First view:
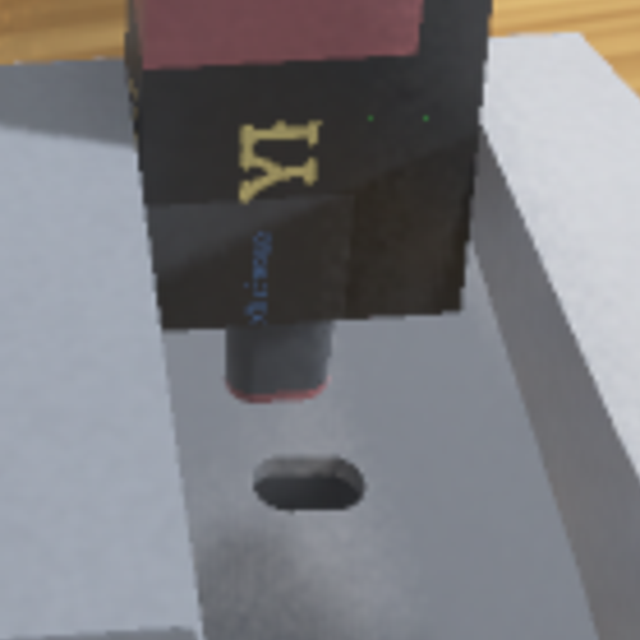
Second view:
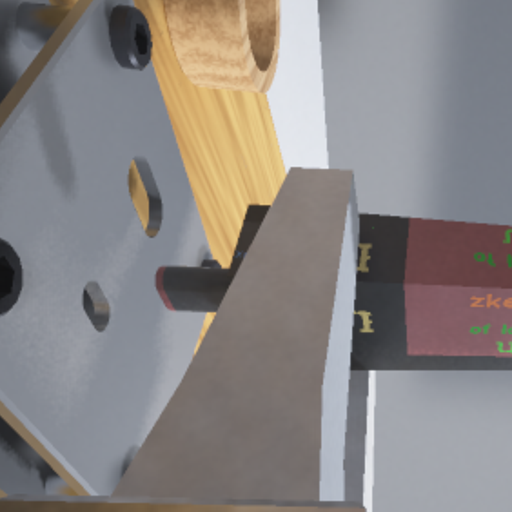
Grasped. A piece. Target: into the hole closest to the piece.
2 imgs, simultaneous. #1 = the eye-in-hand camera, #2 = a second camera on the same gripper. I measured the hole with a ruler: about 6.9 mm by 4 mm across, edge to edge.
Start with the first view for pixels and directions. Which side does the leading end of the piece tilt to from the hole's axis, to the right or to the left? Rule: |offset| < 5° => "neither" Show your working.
Leading end at (275, 381)
20 mm back along its center line: (293, 111)
If it were straight, that would be at (317, 111)
The difference has a component of 23.9 px to the left
At about 19.95 px/mm, that's 23.9 / 19.95 = 1.2 mm
Its tail end leans asin(1.2 / 20) = 3° that way, so its leading end points to the right
Final answer: neither

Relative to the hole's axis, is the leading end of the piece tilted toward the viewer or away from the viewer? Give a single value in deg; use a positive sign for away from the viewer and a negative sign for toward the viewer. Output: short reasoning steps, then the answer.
Leading end at (275, 381)
20 mm back along its center line: (293, 111)
If it were straight, that would be at (317, 111)
The difference has a component of 3.3 px toward the viewer
At about 12.37 px/mm, that's 3.3 / 12.37 = 0.3 mm
Its tail end leans asin(0.3 / 20) = 1° that way, so its leading end points away from the viewer
Final answer: 1

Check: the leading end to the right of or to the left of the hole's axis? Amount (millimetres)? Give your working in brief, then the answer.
Leading end at (275, 381), hole at (308, 483)
Gap along the axis ≈ 7.7 mm
Pushed straight in, it lands at (262, 468)
Its miss has a component of 48.0 px to the left
Scale that way ≈ 16.72 px/mm
Offset = 48.0 / 16.72 = 2.9 mm
Final answer: Left, 2.9 mm

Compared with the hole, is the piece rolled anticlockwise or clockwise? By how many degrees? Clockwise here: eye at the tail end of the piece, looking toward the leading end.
Anticlockwise, 1°

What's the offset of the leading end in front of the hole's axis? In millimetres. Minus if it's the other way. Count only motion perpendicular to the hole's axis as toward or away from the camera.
-0.4
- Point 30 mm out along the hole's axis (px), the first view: (380, 90)
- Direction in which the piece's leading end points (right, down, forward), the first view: [0.01, 0.80, 0.59]
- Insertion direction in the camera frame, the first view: [-0.05, 0.80, 0.59]
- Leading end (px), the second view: (165, 288)
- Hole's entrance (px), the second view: (96, 306)
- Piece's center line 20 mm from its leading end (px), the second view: (348, 295)
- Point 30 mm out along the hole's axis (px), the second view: (369, 326)
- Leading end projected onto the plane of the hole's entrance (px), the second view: (91, 282)

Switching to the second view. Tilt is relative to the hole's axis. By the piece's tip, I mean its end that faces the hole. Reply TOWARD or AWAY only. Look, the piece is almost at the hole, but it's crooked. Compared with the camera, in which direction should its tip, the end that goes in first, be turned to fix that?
TOWARD

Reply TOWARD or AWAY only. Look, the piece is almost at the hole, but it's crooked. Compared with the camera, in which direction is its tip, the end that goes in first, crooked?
AWAY
